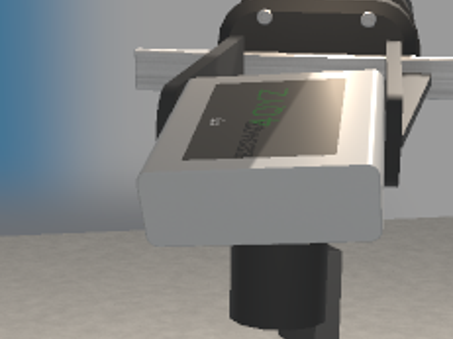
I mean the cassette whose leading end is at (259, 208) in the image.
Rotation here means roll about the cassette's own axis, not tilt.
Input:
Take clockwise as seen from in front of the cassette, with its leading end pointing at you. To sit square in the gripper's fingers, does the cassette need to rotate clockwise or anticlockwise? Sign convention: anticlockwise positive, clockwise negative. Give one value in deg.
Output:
-5
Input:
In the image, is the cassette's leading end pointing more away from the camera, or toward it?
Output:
Toward
